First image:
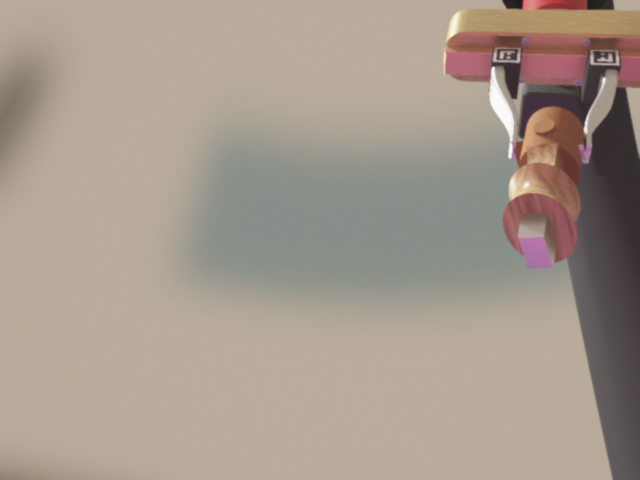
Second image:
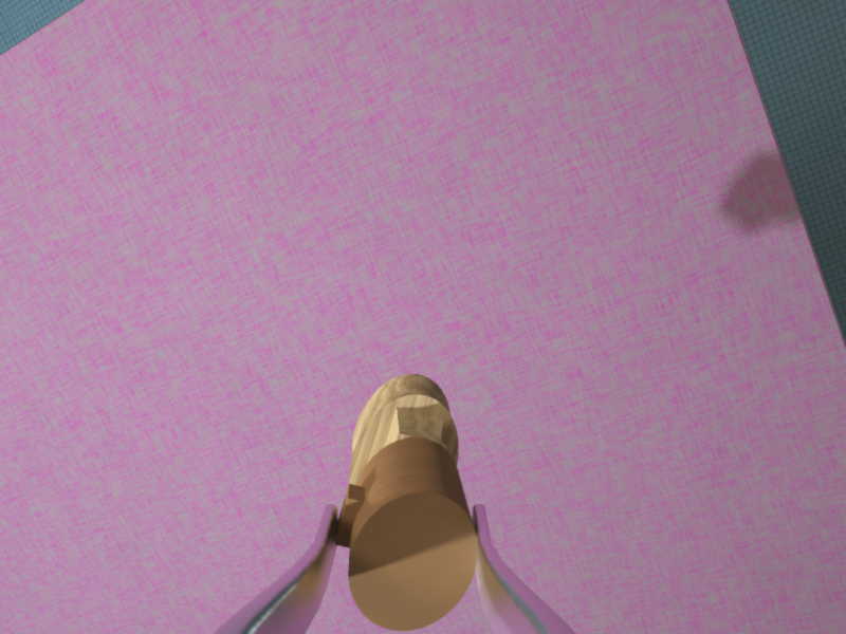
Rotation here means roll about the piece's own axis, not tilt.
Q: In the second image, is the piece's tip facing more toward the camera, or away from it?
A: Away

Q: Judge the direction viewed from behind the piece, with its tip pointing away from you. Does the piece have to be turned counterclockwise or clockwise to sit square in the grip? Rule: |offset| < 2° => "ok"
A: Counterclockwise

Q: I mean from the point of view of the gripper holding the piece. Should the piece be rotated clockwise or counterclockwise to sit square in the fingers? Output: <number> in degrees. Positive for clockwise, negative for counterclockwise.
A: -17

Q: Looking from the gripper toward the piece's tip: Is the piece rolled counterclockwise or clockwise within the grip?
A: Clockwise
